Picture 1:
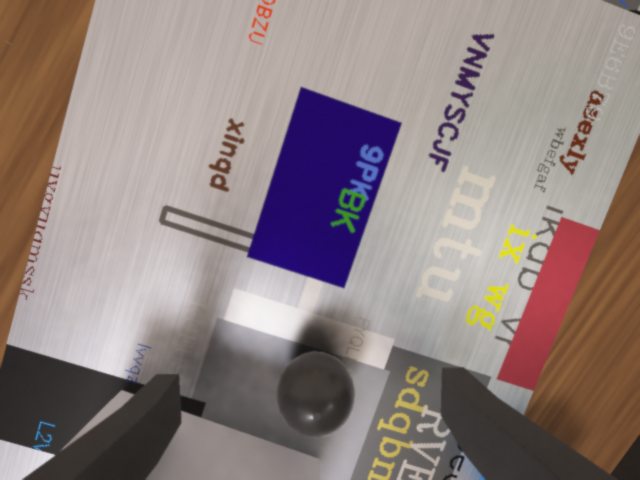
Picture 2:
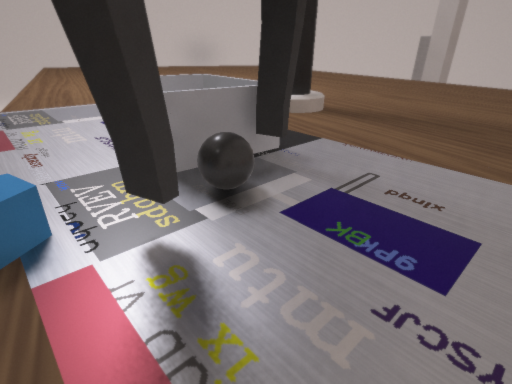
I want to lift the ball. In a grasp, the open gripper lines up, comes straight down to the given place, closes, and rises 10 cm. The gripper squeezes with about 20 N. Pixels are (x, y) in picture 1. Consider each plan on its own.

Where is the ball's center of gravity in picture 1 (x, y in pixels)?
(315, 392)

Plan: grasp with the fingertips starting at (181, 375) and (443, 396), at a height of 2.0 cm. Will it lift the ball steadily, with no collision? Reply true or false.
true

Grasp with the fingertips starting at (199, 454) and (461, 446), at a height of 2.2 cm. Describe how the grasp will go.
A finger hits the tray on the way in.
